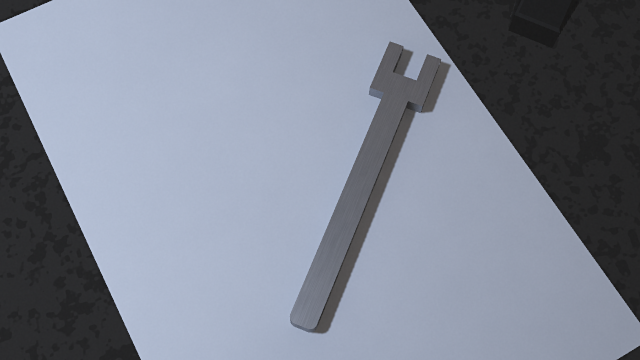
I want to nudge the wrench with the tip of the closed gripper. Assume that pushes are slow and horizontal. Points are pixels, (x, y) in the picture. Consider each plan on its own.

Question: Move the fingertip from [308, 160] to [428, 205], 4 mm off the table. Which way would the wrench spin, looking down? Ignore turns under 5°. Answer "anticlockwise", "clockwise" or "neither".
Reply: anticlockwise

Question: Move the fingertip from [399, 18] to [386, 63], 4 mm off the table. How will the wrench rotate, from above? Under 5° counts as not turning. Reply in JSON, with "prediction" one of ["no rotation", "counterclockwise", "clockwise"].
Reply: {"prediction": "no rotation"}

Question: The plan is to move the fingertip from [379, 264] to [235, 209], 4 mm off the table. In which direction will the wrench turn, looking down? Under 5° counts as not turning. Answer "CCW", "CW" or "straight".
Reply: CW

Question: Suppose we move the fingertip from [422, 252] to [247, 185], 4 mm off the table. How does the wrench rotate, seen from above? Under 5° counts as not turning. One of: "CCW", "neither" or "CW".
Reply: CW

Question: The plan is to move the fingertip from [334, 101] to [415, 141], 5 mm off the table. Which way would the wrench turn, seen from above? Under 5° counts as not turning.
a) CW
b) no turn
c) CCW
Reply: a

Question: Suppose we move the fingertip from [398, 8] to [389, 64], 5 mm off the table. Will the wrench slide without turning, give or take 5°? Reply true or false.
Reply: true
